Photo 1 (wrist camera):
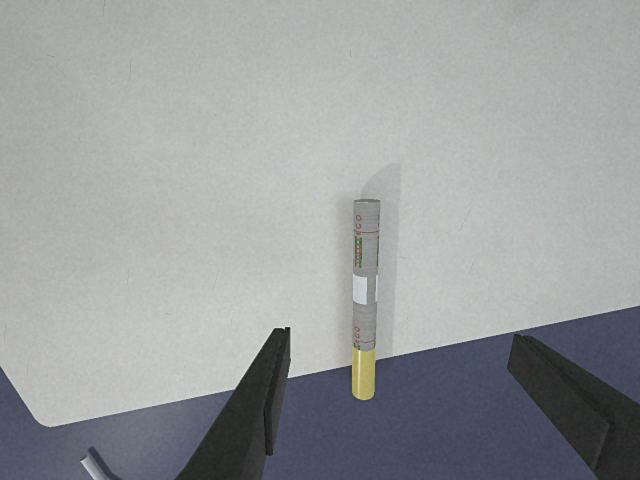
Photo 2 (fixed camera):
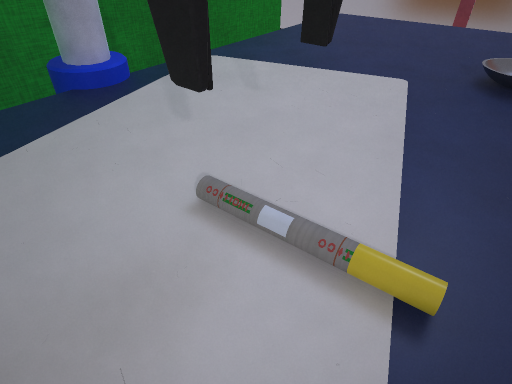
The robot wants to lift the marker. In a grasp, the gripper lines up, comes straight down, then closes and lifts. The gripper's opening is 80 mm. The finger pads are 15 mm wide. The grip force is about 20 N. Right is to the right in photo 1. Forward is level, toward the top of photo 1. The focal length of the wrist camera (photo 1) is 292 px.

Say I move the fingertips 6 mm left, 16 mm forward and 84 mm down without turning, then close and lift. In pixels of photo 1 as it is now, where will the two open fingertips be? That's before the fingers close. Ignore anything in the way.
(298, 240) and (425, 243)

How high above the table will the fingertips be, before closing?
8 mm

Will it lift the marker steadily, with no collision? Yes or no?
Yes
